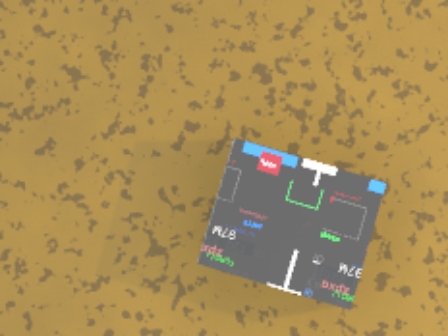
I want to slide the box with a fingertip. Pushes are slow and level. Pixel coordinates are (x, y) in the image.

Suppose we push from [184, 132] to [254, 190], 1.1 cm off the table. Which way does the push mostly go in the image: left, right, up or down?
right

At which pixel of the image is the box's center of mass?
[290, 222]

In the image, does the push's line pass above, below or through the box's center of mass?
Through it

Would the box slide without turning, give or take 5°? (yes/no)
yes
